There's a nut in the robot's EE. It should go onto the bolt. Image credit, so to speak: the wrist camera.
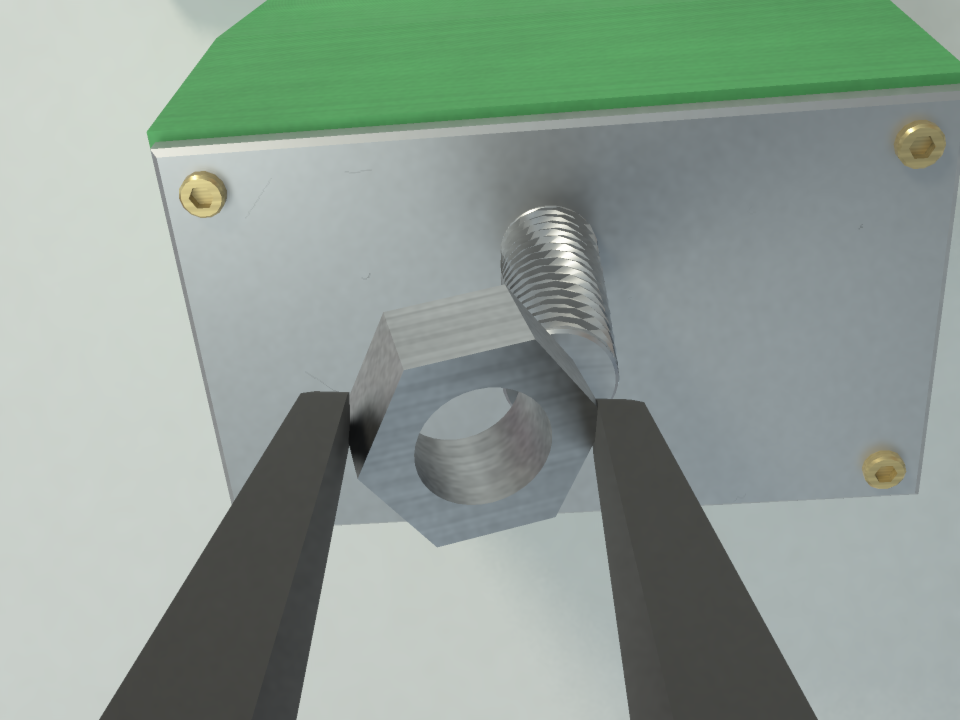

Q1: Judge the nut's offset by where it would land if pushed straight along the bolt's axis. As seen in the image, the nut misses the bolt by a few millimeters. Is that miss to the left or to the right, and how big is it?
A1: To the left, 10 mm
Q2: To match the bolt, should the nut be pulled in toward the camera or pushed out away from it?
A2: Pushed out
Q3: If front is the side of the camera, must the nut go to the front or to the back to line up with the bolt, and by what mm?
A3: To the back, 3 mm.
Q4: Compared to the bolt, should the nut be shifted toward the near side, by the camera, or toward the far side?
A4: Toward the far side, 3 mm.
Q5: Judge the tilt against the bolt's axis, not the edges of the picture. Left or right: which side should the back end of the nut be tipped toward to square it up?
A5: Left
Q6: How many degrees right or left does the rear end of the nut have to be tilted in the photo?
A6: 14.4° left.
